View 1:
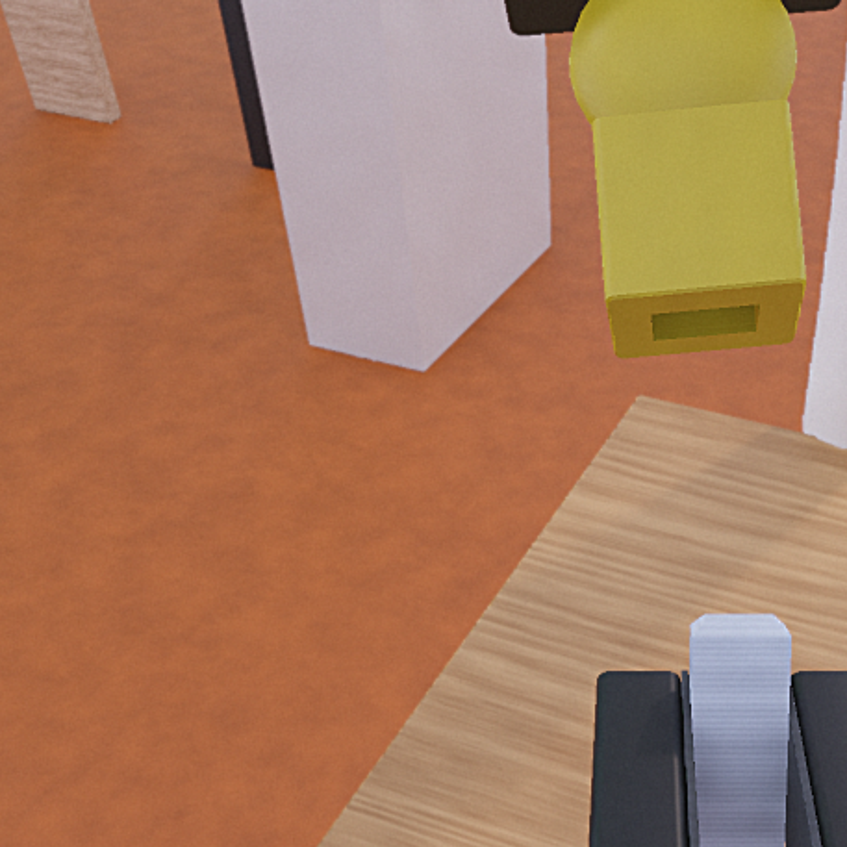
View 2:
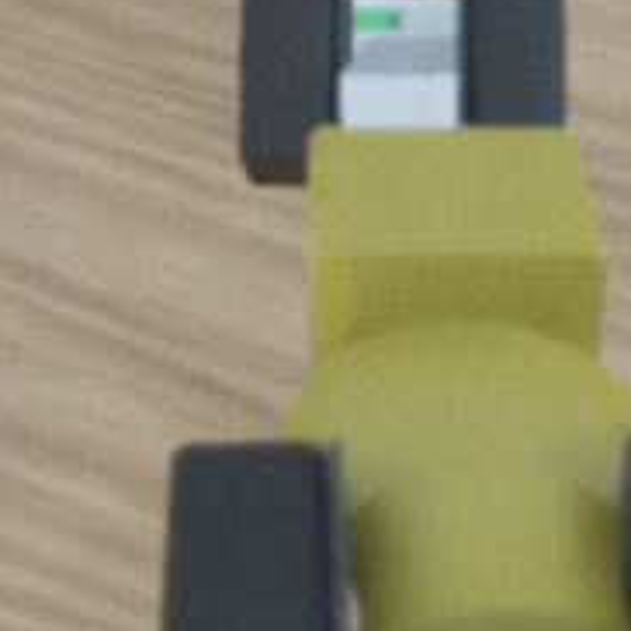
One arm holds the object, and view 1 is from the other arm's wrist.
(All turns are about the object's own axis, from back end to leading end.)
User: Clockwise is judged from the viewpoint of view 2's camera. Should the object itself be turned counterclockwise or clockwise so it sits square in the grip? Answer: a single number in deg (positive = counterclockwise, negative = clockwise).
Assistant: 1.5
